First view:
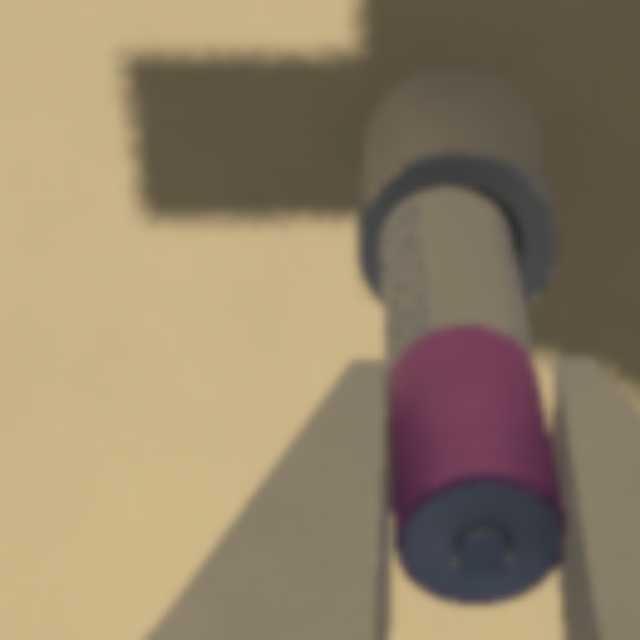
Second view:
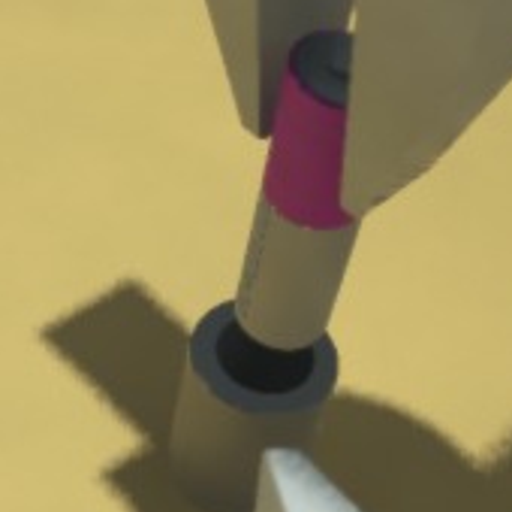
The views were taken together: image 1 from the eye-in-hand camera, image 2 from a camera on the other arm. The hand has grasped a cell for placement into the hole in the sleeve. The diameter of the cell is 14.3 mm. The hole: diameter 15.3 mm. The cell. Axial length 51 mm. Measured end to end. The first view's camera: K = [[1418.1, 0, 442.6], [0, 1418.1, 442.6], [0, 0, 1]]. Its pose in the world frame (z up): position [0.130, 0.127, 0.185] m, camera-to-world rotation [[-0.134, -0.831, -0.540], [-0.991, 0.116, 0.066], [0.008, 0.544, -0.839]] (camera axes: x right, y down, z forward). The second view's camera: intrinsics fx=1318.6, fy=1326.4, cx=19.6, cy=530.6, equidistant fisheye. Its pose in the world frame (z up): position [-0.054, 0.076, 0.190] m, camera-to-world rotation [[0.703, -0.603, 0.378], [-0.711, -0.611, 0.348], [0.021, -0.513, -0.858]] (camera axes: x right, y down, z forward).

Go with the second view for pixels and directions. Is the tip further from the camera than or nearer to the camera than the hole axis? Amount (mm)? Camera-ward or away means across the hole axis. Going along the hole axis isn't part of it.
4 mm further

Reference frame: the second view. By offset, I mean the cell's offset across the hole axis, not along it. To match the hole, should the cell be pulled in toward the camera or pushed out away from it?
Pulled in

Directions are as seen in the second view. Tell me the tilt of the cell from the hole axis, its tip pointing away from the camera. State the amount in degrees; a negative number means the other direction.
5
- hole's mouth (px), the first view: (457, 248)
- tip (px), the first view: (445, 245)
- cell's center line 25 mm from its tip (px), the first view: (461, 372)
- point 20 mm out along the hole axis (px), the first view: (460, 331)
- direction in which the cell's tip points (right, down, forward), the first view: [-0.06, -0.60, 0.80]
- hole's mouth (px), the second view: (265, 353)
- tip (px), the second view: (281, 311)
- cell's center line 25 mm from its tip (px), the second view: (311, 202)
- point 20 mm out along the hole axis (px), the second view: (289, 263)
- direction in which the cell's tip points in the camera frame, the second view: [0.00, 0.44, 0.90]
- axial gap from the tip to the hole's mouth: 6 mm
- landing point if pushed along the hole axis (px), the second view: (274, 337)
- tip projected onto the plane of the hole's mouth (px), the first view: (444, 221)

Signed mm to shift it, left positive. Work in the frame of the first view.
-1 mm

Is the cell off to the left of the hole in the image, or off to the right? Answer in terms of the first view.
It's off to the left.
